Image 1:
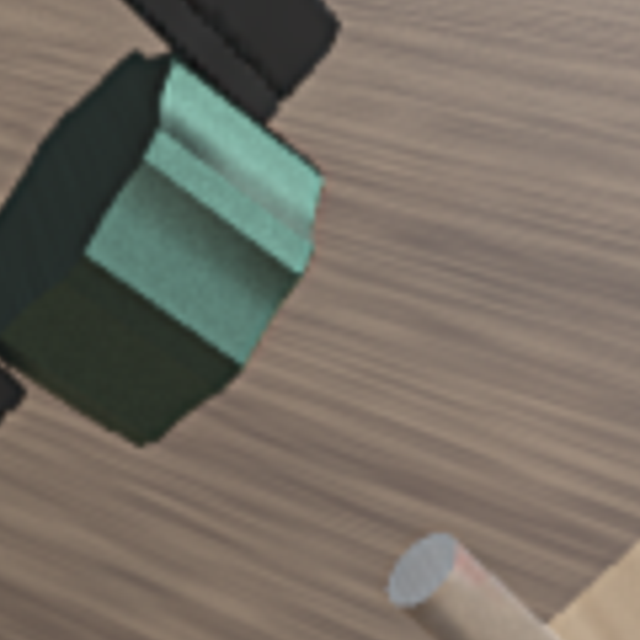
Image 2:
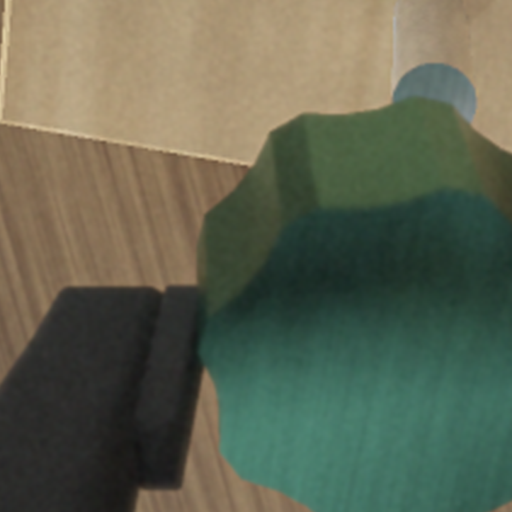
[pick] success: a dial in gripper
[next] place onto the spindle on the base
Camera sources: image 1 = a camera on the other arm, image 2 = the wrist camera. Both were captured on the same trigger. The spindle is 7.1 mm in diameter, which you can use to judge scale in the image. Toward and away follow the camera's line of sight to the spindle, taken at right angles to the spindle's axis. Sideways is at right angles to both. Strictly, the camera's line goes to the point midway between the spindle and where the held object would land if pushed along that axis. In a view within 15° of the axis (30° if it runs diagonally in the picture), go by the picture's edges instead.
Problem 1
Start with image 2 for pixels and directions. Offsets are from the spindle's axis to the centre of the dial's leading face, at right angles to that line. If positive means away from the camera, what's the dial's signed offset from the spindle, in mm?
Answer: +1.8 mm
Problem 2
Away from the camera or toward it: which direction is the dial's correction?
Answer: Toward the camera.
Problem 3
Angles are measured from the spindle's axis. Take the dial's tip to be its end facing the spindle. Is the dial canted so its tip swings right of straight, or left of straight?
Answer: Left
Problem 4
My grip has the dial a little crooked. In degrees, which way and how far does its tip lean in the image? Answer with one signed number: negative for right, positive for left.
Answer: 7°
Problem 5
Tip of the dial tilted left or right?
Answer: Left
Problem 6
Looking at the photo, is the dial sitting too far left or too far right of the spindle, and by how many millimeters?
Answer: Too far left, 4.1 mm
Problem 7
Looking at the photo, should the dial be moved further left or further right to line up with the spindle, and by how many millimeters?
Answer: Further right, 4.1 mm
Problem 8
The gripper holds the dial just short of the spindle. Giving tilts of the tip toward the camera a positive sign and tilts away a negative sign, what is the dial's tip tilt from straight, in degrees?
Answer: +4°
